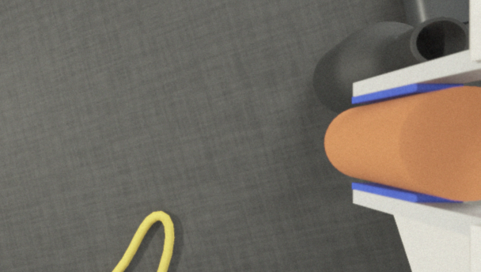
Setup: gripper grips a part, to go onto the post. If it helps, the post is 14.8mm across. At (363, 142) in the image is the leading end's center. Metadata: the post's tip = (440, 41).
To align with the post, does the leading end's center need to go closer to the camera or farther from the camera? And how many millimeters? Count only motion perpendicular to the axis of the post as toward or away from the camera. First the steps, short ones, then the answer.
Leading end at (363, 142), post at (440, 41)
Gap along the axis ≈ 2.8 mm
Pushed straight on, it lands at (358, 142)
Its miss has a component of 108.6 px closer to the camera
Scale that way ≈ 3.93 px/mm
Offset = 108.6 / 3.93 = 27.6 mm
Final answer: Farther, 27.6 mm
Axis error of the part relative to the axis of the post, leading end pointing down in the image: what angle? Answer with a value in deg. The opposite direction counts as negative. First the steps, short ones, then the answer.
Leading end at (363, 142)
30 mm back along its center line: (457, 143)
If it were straight, that would be at (451, 142)
The difference has a component of 2.7 px down in the image
At about 5.39 px/mm, that's 2.7 / 5.39 = 0.5 mm
Its rear end leans asin(0.5 / 30) = 1° that way, so its leading end points up in the image
Final answer: -1
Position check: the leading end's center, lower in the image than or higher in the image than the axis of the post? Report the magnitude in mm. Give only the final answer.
Lower, 22.8 mm
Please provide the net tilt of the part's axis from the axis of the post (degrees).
2°
